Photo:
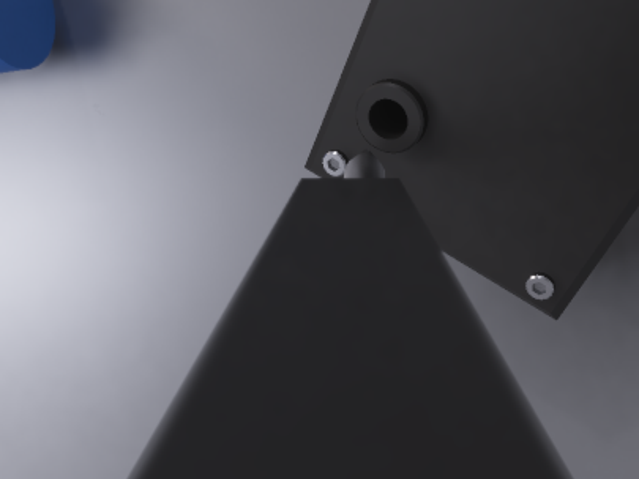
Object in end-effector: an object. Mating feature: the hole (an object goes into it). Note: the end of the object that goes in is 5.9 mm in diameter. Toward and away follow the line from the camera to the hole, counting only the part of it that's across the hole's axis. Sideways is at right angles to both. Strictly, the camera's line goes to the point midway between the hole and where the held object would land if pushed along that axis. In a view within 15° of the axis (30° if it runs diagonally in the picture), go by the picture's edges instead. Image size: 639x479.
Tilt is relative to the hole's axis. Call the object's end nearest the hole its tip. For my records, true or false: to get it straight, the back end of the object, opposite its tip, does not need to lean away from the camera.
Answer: False
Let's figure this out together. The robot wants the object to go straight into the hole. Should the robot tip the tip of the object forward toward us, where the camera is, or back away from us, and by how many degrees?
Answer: Forward toward us, 15.9 degrees.
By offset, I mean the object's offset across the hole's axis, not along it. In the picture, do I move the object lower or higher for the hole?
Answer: Move it higher in the picture.
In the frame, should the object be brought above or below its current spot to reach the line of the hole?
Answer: Above
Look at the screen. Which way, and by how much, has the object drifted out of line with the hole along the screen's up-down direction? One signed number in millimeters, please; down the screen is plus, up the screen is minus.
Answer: +1.7 mm
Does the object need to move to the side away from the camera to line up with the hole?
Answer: No
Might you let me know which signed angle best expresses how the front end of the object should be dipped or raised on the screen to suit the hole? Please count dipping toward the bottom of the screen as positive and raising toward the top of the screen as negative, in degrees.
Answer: +15.2°
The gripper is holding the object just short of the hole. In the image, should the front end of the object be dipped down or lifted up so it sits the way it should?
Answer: down
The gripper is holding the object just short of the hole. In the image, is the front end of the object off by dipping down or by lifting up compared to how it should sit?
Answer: up
